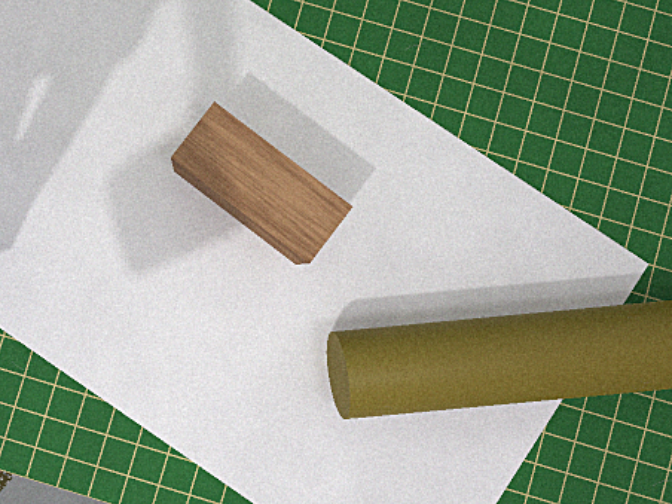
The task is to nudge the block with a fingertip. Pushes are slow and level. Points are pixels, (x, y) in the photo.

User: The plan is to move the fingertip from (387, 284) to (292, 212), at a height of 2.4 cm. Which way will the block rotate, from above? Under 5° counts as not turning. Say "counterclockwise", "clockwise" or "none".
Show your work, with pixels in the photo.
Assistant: In the photo, it goes mostly left.
The center of mass is at (257, 187).
The push's line passes through the center of mass.
Pushing left, through the center of mass, slides it with almost no turn.
Answer: none
